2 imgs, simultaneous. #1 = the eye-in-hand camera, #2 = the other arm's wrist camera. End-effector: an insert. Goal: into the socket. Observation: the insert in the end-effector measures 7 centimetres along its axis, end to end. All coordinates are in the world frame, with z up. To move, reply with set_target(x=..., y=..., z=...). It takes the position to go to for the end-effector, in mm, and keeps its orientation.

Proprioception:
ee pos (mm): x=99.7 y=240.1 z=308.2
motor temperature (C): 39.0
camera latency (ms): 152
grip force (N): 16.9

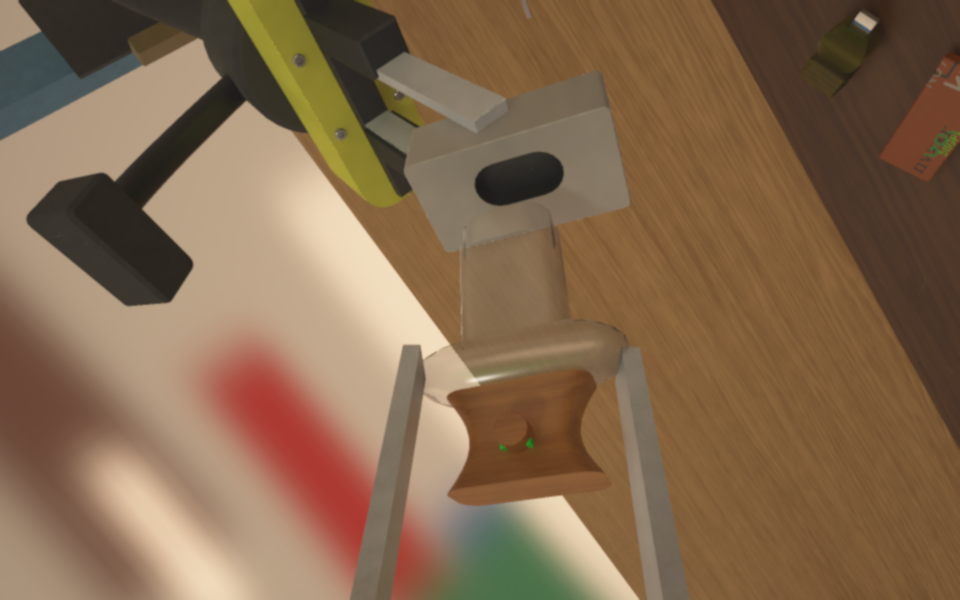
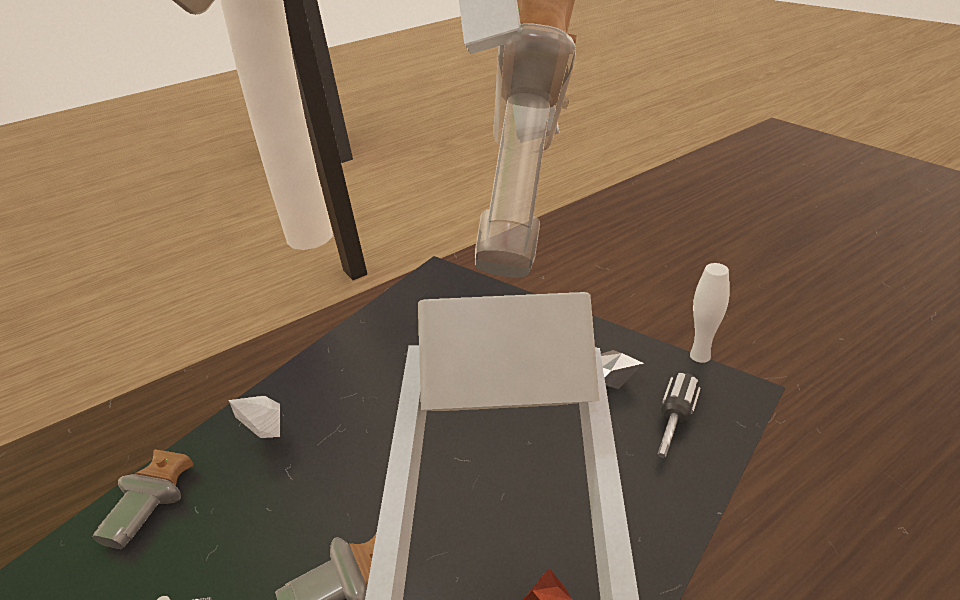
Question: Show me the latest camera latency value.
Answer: 152 ms

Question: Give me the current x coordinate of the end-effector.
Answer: 99.7

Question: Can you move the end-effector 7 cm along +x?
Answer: set_target(x=169.7, y=240.1, z=308.2)
